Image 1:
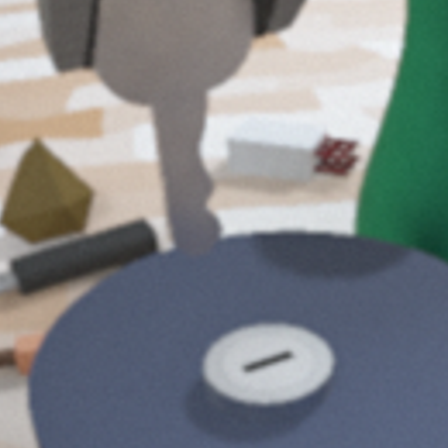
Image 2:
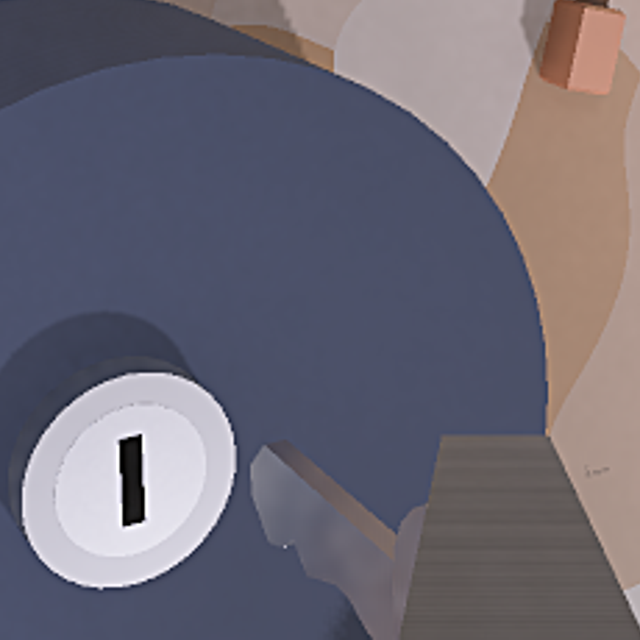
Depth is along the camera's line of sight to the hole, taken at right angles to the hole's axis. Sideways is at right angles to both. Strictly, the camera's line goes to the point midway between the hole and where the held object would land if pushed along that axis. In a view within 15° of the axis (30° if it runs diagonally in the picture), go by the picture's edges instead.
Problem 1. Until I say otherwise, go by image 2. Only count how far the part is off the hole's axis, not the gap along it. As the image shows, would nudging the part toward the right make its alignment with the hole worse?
Yes
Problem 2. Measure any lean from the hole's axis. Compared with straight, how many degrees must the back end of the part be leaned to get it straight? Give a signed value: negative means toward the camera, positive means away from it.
+2°
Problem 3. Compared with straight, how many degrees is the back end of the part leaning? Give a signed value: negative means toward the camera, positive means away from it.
-2°
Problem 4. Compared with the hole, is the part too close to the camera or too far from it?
Too close
